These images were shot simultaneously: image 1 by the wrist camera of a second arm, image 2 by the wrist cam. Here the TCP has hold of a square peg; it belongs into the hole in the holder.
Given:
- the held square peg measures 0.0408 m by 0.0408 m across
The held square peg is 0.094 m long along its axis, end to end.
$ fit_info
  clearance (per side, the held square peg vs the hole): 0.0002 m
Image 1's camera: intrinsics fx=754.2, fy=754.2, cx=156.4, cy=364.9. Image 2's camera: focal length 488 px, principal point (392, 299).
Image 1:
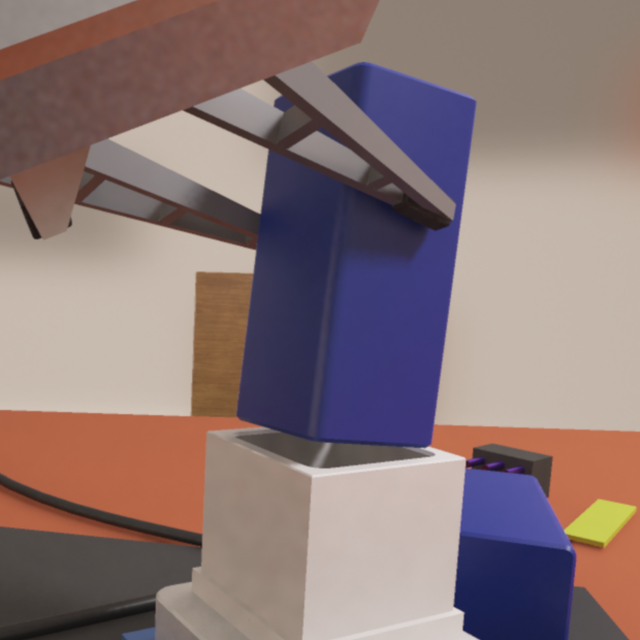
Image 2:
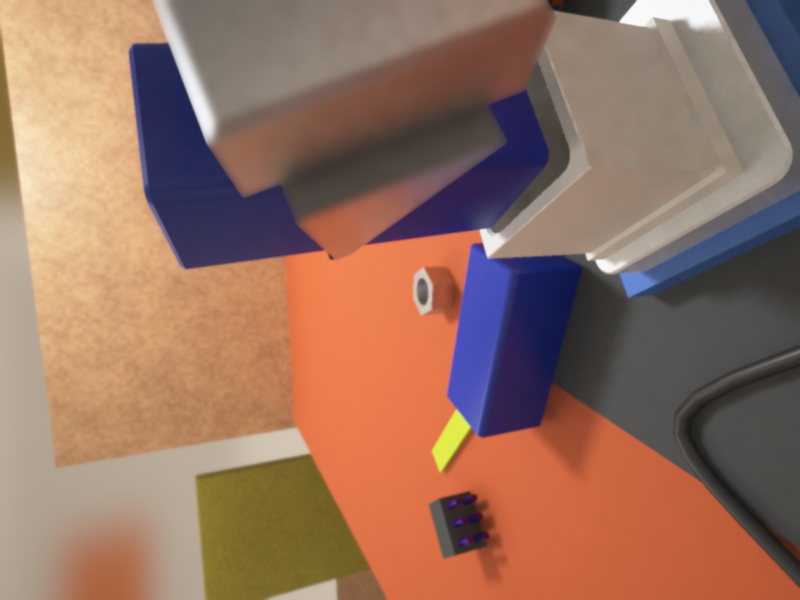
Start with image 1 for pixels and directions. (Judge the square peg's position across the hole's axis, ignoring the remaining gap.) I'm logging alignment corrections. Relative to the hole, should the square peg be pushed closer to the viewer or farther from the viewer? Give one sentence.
It should be pushed farther from the viewer.

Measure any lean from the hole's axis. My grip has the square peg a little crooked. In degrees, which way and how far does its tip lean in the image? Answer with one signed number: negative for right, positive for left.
4°

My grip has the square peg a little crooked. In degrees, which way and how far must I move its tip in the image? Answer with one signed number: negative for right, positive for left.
-4°

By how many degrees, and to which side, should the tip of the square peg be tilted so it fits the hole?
4° to the right

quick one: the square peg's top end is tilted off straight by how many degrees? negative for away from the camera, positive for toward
-6°
